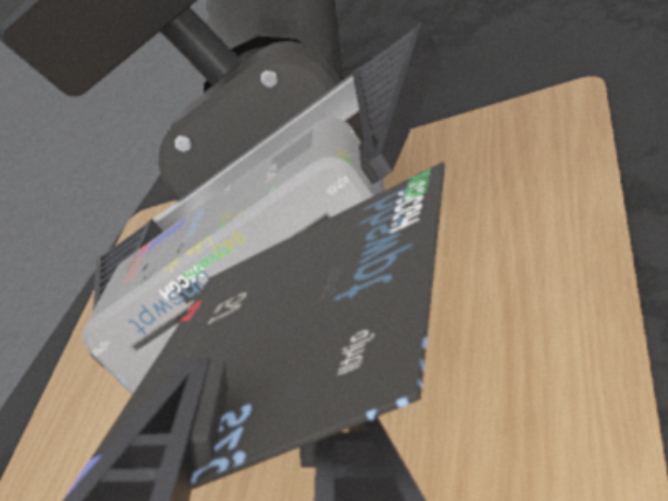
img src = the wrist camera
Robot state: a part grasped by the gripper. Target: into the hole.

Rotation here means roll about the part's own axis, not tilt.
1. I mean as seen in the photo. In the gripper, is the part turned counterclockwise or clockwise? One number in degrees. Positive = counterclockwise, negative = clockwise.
28

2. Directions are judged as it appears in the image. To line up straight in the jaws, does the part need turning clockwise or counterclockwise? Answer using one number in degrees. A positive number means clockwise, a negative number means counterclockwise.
28
